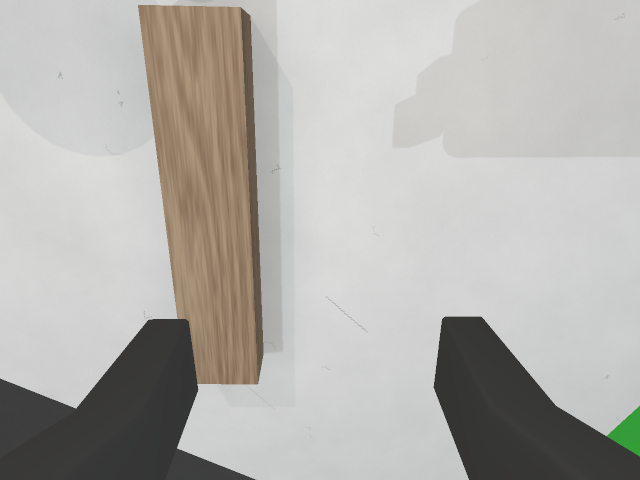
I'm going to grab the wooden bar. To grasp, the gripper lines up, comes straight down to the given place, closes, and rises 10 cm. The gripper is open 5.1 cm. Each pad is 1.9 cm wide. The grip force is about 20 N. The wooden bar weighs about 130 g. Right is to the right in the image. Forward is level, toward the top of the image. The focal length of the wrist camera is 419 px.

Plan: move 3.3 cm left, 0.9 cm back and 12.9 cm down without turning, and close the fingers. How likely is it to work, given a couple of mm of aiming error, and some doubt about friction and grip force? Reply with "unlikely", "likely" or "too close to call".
unlikely
